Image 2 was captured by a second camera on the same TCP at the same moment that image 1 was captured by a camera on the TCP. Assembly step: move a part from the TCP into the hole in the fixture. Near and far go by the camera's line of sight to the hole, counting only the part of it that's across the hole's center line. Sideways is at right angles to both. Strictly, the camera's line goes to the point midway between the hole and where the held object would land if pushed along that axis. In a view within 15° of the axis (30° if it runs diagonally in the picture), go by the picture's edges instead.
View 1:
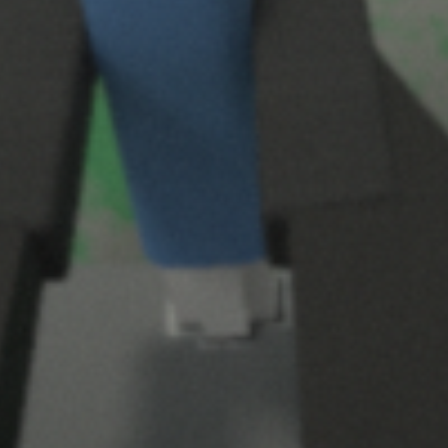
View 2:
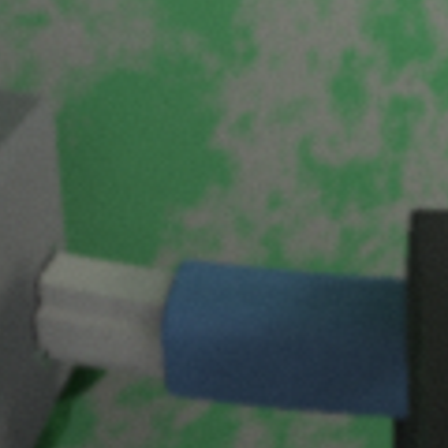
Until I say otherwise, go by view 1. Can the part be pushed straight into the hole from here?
Yes. It's lined up and straight, so slide it straight in.
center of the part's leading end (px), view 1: (227, 302)
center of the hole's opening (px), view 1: (229, 303)
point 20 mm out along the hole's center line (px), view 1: (208, 195)
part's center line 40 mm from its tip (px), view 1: (181, 57)
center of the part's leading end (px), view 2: (50, 305)
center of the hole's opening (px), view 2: (49, 306)
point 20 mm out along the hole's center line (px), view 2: (216, 333)
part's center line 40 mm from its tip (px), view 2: (395, 347)
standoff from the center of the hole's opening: 0.1 mm
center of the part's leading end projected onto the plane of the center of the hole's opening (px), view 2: (49, 304)
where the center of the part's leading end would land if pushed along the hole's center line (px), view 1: (227, 303)
